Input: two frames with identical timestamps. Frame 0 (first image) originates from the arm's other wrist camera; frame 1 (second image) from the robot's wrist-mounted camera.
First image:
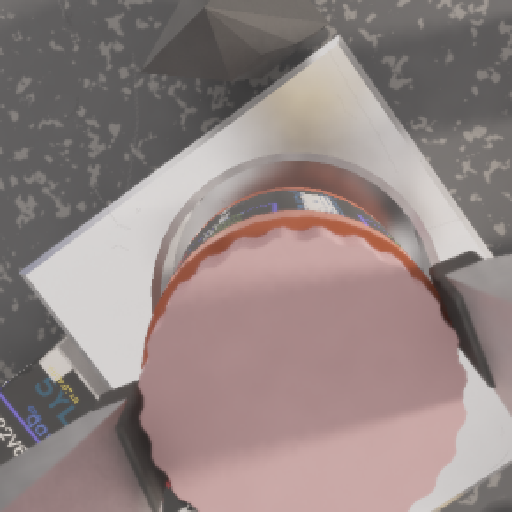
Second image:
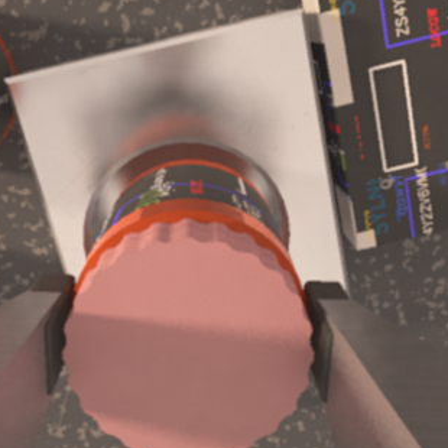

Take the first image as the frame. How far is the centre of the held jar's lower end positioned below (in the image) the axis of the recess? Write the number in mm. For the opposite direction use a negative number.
+0.9

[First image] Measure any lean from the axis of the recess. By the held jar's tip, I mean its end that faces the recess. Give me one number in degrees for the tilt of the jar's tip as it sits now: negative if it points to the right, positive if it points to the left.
+2°

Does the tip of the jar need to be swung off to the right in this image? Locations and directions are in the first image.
Yes.

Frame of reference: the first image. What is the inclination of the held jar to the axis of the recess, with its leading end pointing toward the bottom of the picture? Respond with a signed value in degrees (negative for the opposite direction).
0

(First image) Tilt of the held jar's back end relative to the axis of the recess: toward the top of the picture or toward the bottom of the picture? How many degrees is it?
0°
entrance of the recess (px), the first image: (296, 299)
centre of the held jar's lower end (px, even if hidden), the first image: (292, 305)
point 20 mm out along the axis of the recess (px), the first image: (295, 318)
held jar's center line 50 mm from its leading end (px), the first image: (299, 366)
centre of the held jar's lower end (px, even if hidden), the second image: (190, 241)
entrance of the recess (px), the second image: (186, 239)
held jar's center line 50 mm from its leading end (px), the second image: (188, 313)
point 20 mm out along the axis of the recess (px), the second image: (188, 264)
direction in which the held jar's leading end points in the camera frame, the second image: [0.01, -0.27, 0.96]
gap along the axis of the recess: 2.8 mm
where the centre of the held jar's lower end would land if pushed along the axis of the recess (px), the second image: (190, 238)
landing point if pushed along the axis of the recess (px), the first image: (292, 303)
